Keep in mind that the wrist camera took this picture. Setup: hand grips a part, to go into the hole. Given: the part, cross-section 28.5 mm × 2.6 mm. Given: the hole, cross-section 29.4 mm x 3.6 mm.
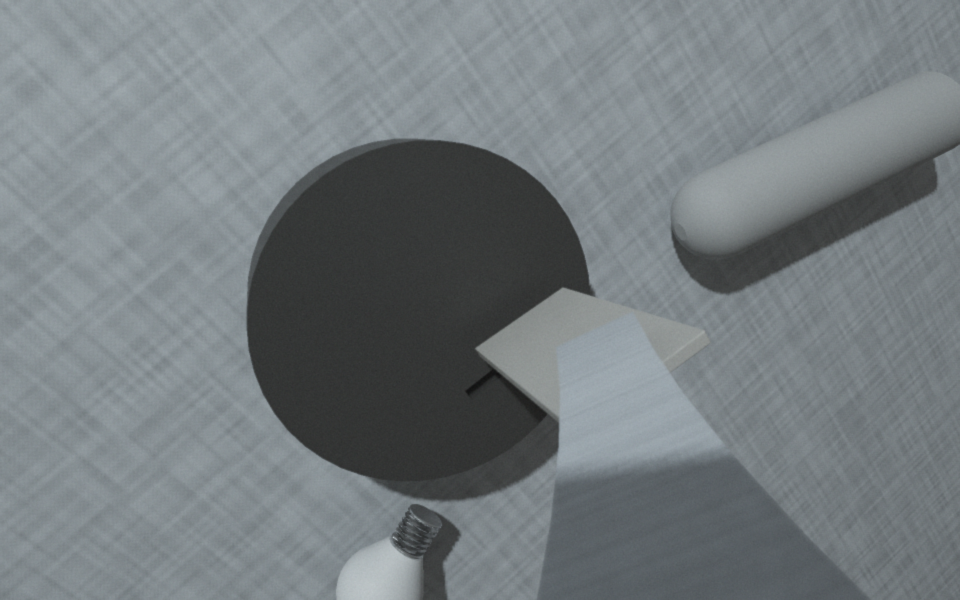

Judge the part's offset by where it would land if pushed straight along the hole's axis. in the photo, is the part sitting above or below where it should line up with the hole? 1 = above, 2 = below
1
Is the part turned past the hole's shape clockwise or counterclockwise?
clockwise
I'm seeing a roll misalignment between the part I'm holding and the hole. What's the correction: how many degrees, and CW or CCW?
4° CCW
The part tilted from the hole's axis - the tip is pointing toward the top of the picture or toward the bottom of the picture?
Down
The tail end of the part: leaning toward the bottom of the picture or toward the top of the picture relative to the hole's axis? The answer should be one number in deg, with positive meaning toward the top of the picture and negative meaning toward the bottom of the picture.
7
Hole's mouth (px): (510,362)
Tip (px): (521,321)
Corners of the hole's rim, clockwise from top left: (464,391), (547,325), (554,335), (471,400)
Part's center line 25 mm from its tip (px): (556,339)
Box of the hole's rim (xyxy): [464, 325, 554, 400]
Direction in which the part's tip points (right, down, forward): [-0.25, -0.13, 0.96]
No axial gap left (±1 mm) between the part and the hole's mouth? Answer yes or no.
No
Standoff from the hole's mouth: 7 mm
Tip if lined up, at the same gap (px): (520,371)
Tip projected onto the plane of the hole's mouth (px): (511,314)
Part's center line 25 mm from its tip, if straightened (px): (562,350)
